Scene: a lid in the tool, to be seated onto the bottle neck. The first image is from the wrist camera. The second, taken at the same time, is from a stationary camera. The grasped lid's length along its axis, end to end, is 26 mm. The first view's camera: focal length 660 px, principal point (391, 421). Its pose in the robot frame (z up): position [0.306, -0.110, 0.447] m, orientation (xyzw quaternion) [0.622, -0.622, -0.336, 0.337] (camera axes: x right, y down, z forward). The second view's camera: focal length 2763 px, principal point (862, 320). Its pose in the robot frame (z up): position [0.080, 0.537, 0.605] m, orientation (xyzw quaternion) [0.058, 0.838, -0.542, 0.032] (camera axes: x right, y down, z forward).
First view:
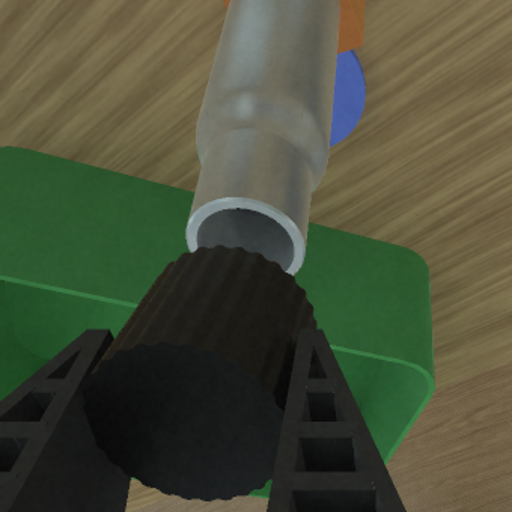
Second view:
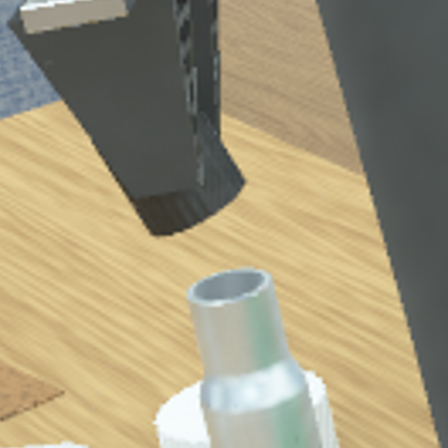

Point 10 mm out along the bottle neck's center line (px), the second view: (220, 247)
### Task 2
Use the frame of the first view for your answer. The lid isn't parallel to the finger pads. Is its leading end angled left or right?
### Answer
Right
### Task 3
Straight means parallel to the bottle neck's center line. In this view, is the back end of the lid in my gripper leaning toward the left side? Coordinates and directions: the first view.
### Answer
Yes
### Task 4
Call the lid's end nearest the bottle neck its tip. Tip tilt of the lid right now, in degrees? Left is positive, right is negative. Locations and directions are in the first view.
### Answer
-8°
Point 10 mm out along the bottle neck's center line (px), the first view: (239, 288)
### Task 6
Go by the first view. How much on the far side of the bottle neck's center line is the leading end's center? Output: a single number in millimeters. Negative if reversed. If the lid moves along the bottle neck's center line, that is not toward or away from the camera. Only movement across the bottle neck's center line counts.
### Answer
-3.6
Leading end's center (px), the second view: (197, 206)
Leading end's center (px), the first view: (234, 323)
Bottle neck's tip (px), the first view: (246, 247)
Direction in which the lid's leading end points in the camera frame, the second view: [0.41, 0.80, 0.44]
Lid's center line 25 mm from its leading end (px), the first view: (189, 424)
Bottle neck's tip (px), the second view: (228, 285)
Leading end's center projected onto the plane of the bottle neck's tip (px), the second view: (216, 284)
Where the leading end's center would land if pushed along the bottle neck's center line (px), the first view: (250, 232)
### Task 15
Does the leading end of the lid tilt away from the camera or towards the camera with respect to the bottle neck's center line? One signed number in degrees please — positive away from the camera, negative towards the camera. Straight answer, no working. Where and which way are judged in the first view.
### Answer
16
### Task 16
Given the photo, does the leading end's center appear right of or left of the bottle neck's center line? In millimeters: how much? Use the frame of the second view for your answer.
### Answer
Left, 2.9 mm
